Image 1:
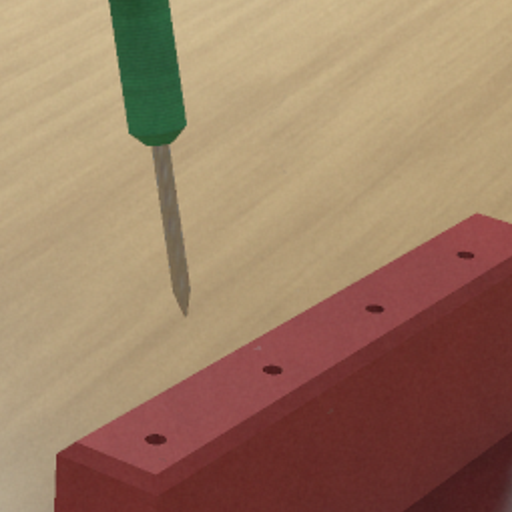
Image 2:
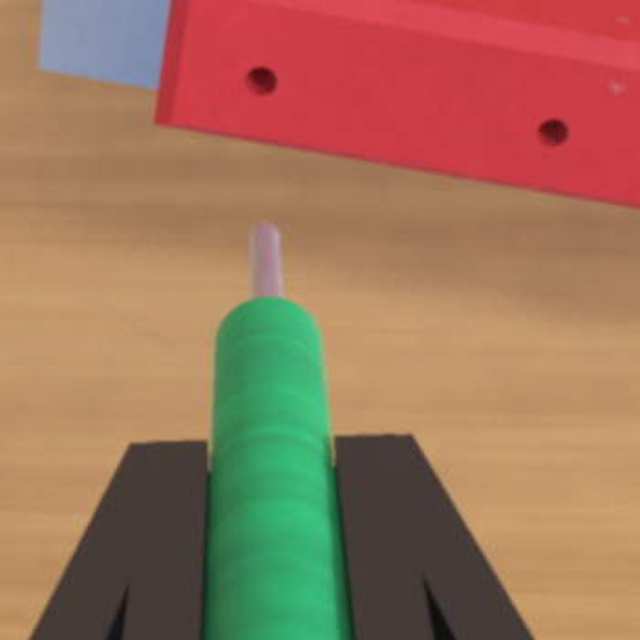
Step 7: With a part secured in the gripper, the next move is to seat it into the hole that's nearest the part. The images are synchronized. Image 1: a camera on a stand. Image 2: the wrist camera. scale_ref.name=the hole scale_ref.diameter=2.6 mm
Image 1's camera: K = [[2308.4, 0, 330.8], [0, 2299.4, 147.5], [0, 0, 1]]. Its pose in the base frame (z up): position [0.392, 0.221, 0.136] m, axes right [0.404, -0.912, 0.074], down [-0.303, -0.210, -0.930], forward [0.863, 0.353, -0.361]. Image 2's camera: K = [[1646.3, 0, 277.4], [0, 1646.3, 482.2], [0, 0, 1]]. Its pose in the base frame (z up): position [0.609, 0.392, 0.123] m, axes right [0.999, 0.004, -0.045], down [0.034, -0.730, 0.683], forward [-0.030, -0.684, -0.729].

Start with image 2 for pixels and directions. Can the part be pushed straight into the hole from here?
No. Tilt the part's rear end 2° left and 14° farther from the camera, pivoting on its tip. Move the part 1.2 mm left and 2.3 mm closer to the camera. Then push it straight in.
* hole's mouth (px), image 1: x=155, y=439
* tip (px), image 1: x=185, y=316
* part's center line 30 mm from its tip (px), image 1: x=147, y=57
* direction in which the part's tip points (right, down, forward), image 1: [0.13, 0.97, 0.21]
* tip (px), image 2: x=264, y=222
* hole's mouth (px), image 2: x=261, y=81
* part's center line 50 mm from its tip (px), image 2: x=276, y=595
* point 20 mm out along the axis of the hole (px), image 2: x=246, y=225
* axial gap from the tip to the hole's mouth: 16.0 mm
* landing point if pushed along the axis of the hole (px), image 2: x=274, y=108
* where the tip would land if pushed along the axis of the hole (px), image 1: x=178, y=441

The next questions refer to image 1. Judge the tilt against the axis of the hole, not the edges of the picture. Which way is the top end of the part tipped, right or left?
It's tipped left.

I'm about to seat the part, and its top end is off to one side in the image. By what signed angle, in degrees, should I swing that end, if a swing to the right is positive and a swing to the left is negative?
11°
